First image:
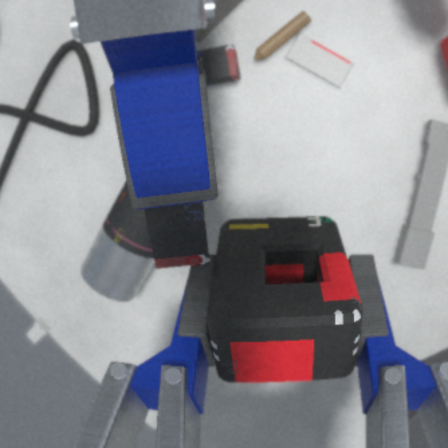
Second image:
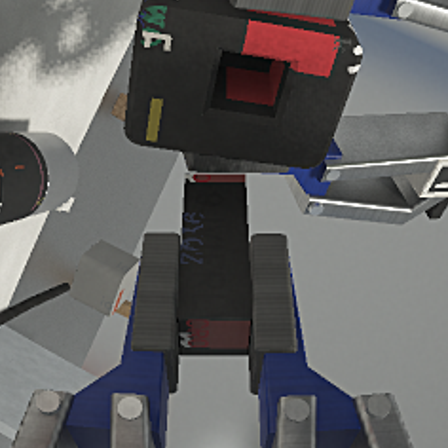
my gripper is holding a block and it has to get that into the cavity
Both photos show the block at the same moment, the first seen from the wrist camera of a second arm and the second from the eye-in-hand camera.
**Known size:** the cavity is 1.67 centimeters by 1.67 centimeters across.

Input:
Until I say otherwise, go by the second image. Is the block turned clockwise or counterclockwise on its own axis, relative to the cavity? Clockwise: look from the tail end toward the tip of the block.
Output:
Counterclockwise
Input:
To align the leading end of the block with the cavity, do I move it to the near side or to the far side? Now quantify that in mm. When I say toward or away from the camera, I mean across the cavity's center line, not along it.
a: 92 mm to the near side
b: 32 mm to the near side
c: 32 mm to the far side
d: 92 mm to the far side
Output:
b
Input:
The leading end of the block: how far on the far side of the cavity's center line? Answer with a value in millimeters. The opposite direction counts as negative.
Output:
32
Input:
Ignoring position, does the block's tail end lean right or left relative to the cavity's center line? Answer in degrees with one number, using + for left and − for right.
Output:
0
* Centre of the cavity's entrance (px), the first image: (292,262)
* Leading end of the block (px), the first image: (182,252)
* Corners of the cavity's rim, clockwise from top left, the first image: (264,247), (317,245), (324,278), (265,281)
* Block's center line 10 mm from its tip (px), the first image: (178,223)
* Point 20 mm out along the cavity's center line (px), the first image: (292,203)
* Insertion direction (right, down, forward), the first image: [0.01, 0.92, 0.40]
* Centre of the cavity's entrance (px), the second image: (249,89)
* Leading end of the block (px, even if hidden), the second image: (215,194)
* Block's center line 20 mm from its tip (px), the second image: (214,250)
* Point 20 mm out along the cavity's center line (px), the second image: (253,140)
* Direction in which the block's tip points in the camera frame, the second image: [0.00, -0.60, 0.80]
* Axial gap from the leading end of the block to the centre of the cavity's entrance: 3 mm
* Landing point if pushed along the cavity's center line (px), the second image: (215,186)
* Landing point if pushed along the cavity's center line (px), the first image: (184,260)
